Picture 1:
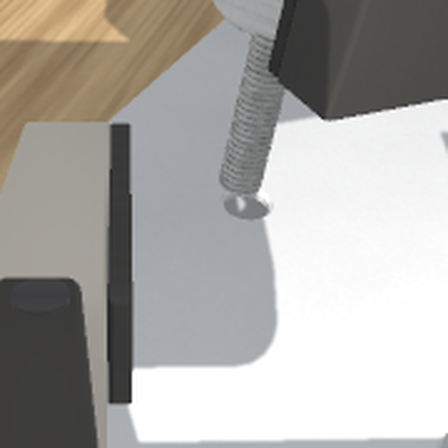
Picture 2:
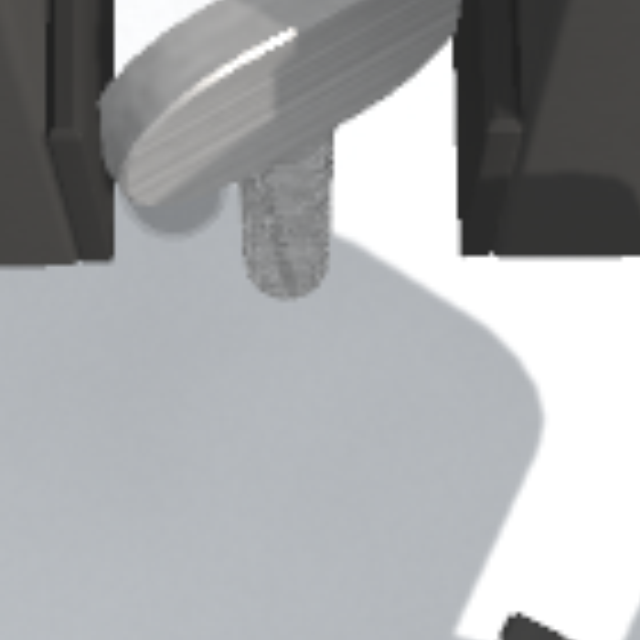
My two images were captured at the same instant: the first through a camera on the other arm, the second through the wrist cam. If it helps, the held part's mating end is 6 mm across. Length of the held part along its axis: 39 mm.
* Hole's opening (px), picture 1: (246, 202)
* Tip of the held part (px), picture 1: (239, 184)
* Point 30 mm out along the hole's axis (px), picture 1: (268, 31)
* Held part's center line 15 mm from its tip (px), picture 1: (261, 91)
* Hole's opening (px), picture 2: (173, 185)
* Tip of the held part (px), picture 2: (286, 260)
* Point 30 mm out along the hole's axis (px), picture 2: (141, 56)
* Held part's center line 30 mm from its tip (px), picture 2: (283, 74)
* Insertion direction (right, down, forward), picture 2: [0.02, 0.08, 1.00]
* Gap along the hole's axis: 12.1 mm
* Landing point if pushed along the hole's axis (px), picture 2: (289, 297)
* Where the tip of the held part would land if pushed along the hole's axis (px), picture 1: (231, 252)

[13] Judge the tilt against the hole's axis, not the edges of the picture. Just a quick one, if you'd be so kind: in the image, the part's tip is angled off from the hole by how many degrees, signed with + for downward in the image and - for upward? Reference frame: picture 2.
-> +7°

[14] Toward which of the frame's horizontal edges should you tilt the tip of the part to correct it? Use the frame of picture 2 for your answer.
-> Toward the top edge

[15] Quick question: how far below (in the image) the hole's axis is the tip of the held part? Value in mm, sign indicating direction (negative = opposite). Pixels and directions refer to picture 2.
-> 8.4
